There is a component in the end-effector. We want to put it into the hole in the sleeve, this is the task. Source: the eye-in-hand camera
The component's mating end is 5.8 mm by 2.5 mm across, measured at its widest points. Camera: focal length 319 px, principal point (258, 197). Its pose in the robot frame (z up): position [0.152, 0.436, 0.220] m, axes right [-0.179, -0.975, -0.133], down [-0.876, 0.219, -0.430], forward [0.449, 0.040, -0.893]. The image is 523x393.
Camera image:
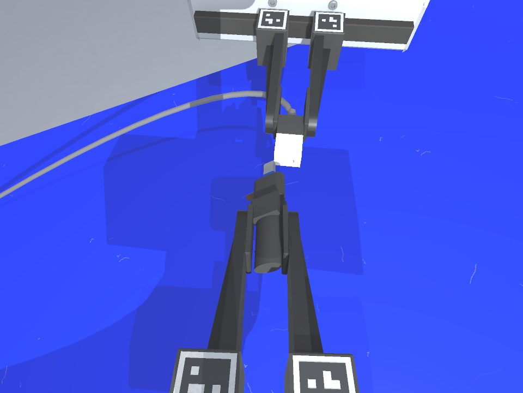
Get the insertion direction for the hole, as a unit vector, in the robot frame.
[0.95, -0.30, 0.00]
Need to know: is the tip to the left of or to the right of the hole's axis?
left
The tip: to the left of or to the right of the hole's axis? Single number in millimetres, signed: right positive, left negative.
-8.2
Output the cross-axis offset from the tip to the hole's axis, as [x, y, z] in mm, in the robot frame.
[-2.6, -8.2, 1.7]
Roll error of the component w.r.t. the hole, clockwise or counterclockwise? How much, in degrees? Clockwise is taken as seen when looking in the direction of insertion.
Hard to tell from this view: somewhere between 13 degrees counterclockwise and 49 degrees counterclockwise. A closer look or another angle would help.
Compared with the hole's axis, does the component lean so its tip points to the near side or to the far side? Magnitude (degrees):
18 degrees to the far side
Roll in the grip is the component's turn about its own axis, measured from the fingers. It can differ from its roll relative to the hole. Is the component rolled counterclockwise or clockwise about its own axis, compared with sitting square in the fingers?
counterclockwise
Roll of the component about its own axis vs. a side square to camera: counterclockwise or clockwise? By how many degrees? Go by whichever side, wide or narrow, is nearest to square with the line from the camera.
Can't tell exactly from this view: somewhere between 7 degrees counterclockwise and 43 degrees counterclockwise. I'd look again from closer, or from another side.
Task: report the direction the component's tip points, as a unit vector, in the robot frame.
[0.94, -0.17, -0.29]
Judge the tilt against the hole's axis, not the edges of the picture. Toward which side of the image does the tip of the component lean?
Left
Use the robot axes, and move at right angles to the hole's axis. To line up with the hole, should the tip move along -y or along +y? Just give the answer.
-y
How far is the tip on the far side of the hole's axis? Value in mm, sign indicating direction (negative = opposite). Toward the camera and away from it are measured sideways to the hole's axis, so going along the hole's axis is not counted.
2.9
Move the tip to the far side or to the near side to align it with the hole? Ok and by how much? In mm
2.9 mm to the near side
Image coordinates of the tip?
(269, 164)
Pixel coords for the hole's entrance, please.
(287, 161)
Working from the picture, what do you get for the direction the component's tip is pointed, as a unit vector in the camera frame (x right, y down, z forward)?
[0.03, -0.74, 0.67]
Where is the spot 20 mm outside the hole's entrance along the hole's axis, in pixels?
(283, 199)
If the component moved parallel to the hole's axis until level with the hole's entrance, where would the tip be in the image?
(269, 162)
